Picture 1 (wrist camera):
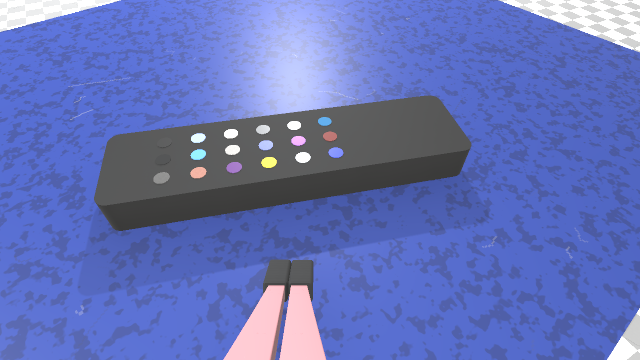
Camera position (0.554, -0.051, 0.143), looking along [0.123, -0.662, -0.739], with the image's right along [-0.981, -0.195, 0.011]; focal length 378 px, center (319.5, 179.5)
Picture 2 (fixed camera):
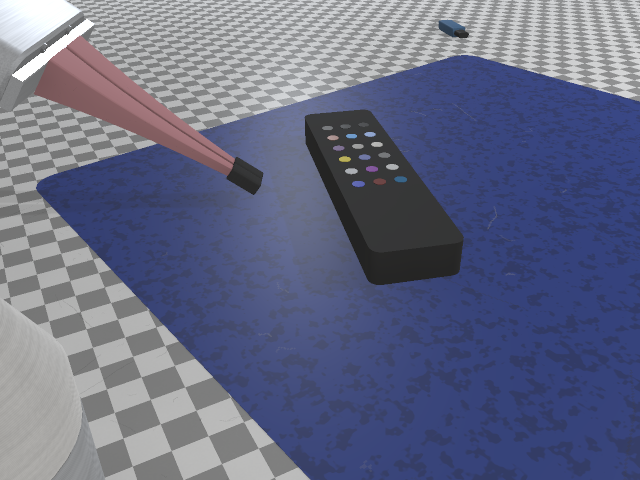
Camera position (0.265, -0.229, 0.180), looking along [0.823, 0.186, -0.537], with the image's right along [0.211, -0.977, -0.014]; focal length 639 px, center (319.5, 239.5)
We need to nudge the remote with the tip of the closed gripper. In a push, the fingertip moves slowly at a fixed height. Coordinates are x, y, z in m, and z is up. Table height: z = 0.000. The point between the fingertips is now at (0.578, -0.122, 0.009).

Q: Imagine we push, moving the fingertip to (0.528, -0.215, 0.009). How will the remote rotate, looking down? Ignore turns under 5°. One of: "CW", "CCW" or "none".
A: CCW

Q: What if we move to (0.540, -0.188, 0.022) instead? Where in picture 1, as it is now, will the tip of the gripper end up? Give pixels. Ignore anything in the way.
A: (402, 147)
